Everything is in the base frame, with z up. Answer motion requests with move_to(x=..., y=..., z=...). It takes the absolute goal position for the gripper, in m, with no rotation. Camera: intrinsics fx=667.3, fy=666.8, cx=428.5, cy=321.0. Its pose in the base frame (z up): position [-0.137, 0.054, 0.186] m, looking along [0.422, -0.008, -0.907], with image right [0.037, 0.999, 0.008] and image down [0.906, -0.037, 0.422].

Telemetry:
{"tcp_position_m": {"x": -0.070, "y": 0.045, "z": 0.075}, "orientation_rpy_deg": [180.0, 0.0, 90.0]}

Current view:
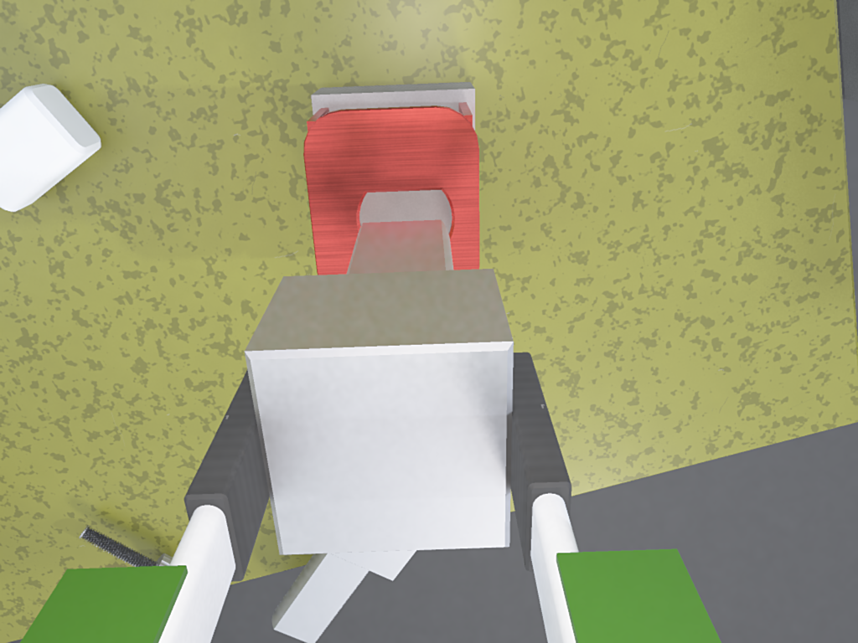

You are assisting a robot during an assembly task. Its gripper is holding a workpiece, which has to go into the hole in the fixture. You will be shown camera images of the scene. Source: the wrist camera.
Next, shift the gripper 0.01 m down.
move_to(x=-0.070, y=0.045, z=0.065)

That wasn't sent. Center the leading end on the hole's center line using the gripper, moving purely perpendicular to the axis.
move_to(x=-0.070, y=0.045, z=0.075)

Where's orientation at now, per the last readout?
[180.0, 0.0, 90.0]
